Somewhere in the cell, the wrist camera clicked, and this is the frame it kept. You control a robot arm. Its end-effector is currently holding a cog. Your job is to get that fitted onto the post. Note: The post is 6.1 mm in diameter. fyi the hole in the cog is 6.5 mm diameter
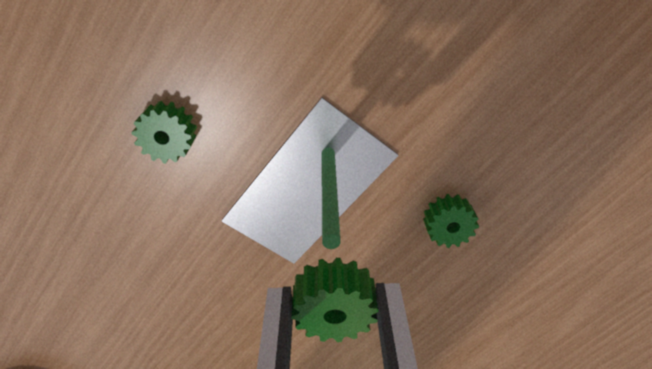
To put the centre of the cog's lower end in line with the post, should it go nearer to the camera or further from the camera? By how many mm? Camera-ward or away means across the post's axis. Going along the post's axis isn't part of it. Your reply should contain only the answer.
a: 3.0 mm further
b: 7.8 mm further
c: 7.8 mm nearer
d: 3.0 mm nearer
d
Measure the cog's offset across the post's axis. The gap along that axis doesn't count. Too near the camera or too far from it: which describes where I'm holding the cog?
Too far from it.
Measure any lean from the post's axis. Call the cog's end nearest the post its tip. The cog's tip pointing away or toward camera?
toward
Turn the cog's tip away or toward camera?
away
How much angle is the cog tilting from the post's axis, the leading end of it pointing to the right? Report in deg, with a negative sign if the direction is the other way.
0
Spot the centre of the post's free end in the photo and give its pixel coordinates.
(331, 241)
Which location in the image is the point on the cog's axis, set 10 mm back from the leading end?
(334, 314)
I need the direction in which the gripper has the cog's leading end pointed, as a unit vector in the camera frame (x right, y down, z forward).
[-0.02, -0.61, 0.80]
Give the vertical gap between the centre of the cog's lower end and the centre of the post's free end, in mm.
17.2 mm
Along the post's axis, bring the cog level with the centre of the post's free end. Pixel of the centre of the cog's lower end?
(332, 249)
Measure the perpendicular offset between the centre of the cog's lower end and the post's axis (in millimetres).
3.0 mm
